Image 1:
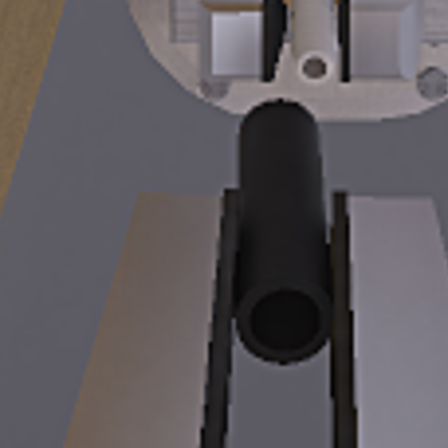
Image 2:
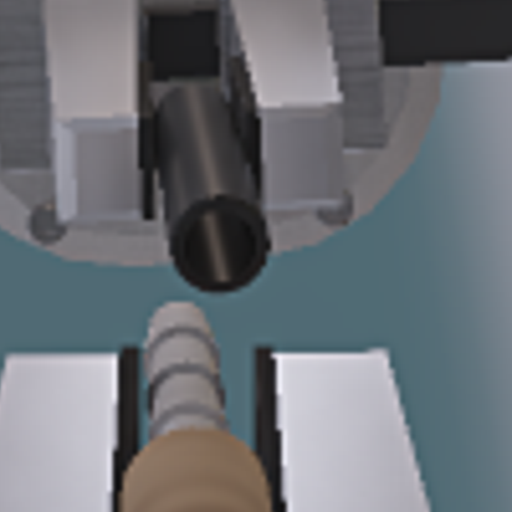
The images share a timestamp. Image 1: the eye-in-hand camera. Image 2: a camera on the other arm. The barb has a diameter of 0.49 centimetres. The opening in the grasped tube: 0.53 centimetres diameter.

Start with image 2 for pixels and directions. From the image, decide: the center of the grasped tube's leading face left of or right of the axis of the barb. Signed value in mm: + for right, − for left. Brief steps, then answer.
Leading end at (220, 246), barb at (178, 329)
Gap along the axis ≈ 12.9 mm
Pushed straight on, it lands at (232, 324)
Its miss has a component of 54.0 px right
Scale that way ≈ 15.29 px/mm
Offset = 54.0 / 15.29 = 3.5 mm
Answer: 3.5

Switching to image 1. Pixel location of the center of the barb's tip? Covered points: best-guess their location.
(314, 68)

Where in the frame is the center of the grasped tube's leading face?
(278, 134)

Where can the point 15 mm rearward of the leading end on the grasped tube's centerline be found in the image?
(282, 230)

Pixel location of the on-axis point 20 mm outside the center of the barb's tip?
(319, 178)

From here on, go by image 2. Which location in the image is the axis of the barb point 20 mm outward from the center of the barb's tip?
(167, 213)

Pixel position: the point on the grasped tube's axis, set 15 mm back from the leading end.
(203, 172)

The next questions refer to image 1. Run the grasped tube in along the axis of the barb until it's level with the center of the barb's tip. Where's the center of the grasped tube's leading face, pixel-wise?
(279, 67)
